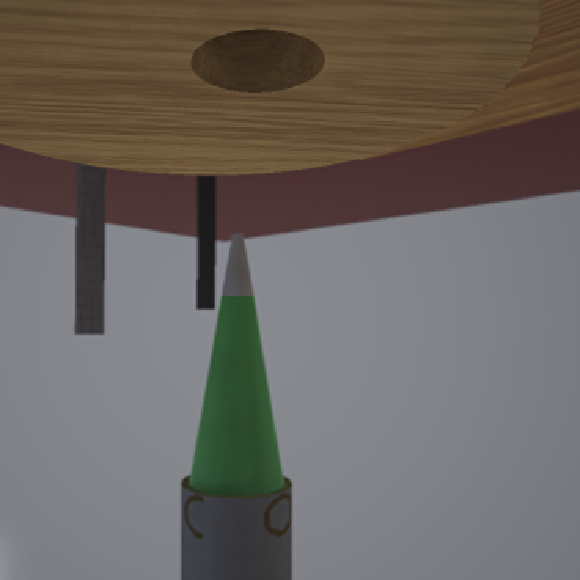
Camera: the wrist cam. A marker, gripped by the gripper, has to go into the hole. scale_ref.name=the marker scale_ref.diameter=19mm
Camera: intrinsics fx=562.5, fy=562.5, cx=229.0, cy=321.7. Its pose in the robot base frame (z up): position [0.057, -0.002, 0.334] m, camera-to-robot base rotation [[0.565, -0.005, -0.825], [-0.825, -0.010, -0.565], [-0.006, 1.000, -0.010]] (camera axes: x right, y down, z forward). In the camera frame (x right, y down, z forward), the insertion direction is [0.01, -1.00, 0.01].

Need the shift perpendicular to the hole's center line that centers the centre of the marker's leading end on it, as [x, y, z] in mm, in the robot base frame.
[2.2, -2.3, 0.0]

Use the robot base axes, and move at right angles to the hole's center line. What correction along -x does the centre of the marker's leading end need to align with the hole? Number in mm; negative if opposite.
-2

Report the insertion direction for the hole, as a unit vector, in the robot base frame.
[0.00, 0.00, -1.00]

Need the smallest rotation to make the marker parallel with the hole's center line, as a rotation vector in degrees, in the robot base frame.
[0, 0, 0]

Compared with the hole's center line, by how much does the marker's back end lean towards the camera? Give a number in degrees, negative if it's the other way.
0

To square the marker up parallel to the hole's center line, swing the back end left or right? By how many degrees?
0°

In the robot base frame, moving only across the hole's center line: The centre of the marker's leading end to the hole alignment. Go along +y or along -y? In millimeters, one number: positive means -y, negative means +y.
2

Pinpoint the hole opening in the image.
(257, 64)

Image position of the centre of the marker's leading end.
(238, 234)

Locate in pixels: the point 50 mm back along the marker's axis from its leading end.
(236, 526)

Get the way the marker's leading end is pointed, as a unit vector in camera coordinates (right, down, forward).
[0.01, -1.00, 0.01]

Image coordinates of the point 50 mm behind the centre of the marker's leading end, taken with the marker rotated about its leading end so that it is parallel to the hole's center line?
(236, 526)

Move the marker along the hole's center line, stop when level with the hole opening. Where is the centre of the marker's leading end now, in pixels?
(238, 65)
